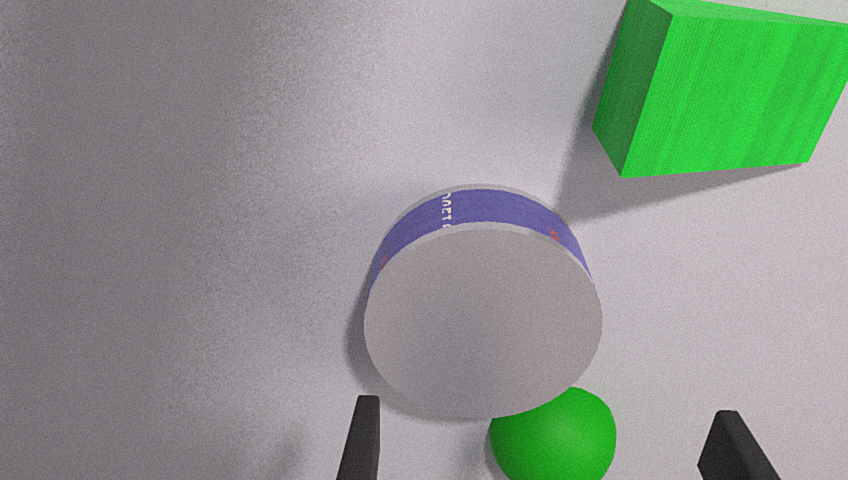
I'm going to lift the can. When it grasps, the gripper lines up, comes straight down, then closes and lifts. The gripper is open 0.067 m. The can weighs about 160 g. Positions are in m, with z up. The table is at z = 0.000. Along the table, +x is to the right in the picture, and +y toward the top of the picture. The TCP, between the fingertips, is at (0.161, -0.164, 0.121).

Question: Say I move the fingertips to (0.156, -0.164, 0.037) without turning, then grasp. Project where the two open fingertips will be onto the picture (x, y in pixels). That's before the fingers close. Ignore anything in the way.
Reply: (389, 228) and (597, 236)

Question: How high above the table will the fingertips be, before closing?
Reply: 0.037 m

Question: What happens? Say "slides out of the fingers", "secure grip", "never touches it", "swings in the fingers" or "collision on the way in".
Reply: never touches it

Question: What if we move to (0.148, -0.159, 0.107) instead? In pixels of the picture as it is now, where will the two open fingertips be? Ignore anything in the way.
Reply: (329, 359) and (632, 372)

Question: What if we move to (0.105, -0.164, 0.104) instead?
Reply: (144, 366) and (434, 378)

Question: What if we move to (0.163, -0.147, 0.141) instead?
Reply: (378, 446) and (787, 463)

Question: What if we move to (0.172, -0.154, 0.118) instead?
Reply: (436, 382) and (770, 396)

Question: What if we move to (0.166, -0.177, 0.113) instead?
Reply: (410, 439) and (705, 451)

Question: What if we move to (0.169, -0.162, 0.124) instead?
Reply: (420, 428) and (756, 442)

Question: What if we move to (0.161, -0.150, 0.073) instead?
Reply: (393, 246) and (651, 257)
